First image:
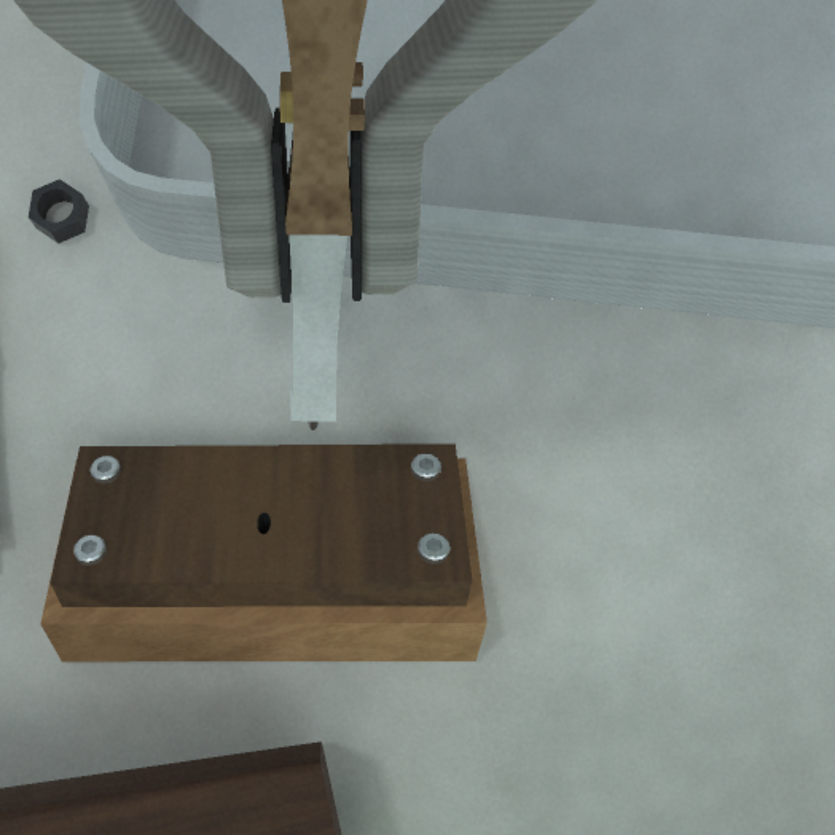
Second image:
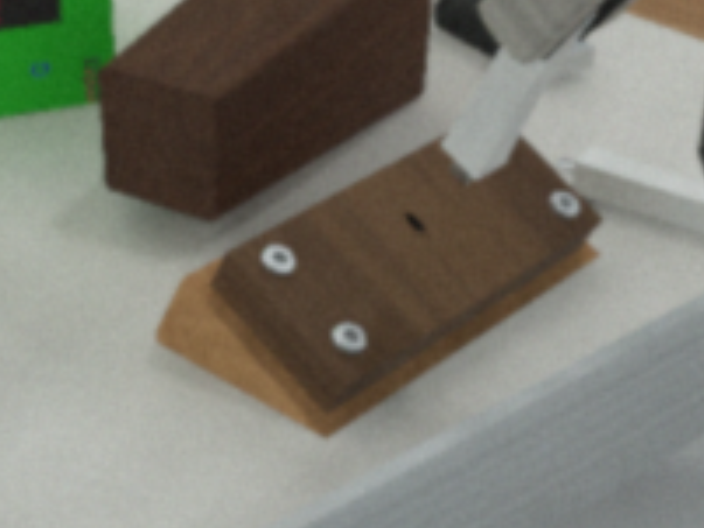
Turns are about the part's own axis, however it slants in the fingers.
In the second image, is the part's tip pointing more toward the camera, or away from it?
Away
